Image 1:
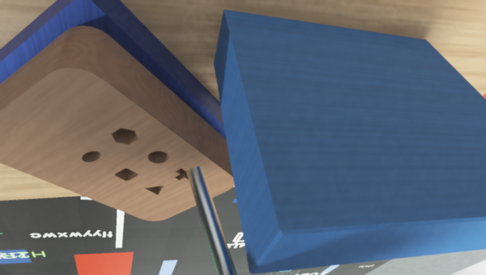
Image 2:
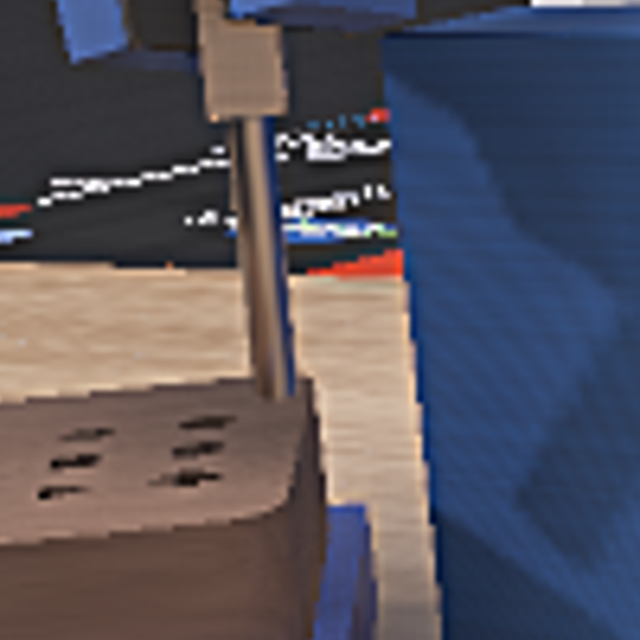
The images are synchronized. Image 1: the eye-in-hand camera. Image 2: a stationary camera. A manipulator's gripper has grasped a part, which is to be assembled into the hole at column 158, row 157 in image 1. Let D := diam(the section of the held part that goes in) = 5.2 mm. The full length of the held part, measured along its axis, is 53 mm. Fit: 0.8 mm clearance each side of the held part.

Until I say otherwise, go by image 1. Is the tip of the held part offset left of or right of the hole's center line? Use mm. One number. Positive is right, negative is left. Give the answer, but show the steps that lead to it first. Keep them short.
Tip at (194, 170), hole at (158, 157)
Gap along the axis ≈ 7.4 mm
Pushed straight in, it lands at (192, 152)
Its miss has a component of 34.7 px right
Scale that way ≈ 3.02 px/mm
Offset = 34.7 / 3.02 = 11.5 mm
=> 11.5
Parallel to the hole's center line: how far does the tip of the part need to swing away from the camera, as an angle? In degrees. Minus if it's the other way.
12
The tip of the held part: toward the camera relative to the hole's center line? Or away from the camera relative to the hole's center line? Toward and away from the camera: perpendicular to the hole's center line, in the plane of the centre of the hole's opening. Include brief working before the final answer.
Image 1: tip at (194, 170), hole at (158, 157)
Image 2: tip at (276, 388), hole at (198, 449)
Let g be the gap along the axis, d the offset away from image 1's camera, and s the offset to the right in image 1
s ≈ 11.5 mm
In image 1 it looks 4.1 mm out along the axis: 0.8 g + 0.61 d - 0.04 s = 4.1
In image 2 it looks 5.8 mm out along the axis: 0.98 g - 0.15 d - 0.15 s = 5.8
Solving: g = 7.3 mm, d = -2.2 mm
=> toward
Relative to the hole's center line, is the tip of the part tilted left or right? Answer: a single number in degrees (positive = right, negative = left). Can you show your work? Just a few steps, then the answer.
Tip at (194, 170)
30 mm back along its center line: (223, 263)
If it were straight, that would be at (201, 263)
The difference has a component of 24.9 px right
At about 3.66 px/mm, that's 24.9 / 3.66 = 6.8 mm
Its back end leans asin(6.8 / 30) = 13° that way, so its tip points left
=> -13
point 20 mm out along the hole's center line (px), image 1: (157, 211)
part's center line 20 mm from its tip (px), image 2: (260, 231)
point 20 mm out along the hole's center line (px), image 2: (177, 280)
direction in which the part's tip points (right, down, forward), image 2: [0.09, 0.84, 0.54]
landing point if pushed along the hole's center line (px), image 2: (283, 451)
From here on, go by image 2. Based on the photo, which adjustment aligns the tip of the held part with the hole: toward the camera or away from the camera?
away
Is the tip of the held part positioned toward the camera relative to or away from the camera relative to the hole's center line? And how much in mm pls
toward, 6.6 mm
